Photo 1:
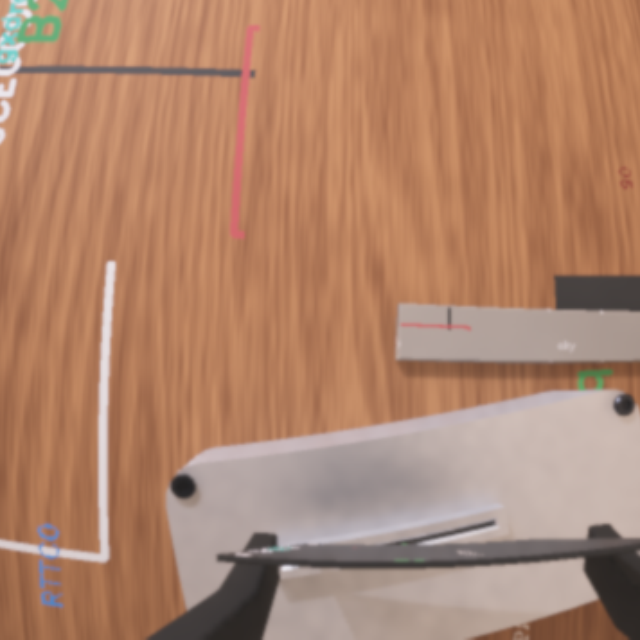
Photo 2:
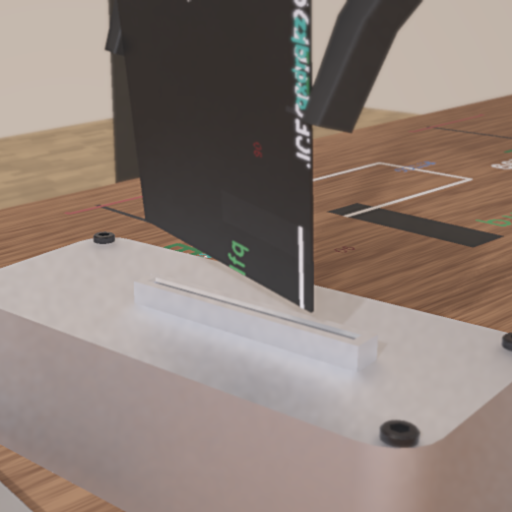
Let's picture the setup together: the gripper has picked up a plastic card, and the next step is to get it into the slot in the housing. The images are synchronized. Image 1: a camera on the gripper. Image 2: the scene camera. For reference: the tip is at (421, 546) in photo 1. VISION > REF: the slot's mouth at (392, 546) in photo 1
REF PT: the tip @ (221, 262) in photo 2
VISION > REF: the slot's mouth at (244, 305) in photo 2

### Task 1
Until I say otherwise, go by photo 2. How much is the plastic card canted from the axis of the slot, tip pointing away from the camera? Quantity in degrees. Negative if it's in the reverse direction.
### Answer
16

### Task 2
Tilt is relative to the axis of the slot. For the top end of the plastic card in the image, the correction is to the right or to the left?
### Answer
right

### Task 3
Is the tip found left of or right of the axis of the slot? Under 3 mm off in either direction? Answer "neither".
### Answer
Left

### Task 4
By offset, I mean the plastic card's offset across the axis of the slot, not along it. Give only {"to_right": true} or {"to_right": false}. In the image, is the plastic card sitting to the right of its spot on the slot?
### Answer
{"to_right": false}

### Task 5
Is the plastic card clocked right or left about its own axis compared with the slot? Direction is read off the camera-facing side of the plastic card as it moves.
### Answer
Left

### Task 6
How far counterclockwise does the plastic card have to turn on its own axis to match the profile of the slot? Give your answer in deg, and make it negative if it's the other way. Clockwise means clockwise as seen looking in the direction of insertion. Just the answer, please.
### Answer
10

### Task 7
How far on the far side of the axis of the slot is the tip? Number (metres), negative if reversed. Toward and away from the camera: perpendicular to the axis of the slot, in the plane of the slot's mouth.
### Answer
0.002

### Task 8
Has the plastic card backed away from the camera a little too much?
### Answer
Yes
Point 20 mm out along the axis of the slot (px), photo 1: (408, 567)
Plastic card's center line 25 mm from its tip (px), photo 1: (428, 548)
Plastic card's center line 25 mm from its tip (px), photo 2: (214, 163)
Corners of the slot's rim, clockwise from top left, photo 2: (153, 281), (157, 279), (354, 334), (349, 336)
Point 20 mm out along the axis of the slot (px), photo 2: (245, 219)
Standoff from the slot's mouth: 0.010 m
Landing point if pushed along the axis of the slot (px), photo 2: (221, 301)
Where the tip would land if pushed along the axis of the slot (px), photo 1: (412, 537)

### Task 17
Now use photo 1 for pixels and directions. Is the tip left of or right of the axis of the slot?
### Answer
Right

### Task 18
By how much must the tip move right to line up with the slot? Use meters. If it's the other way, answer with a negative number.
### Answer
-0.005
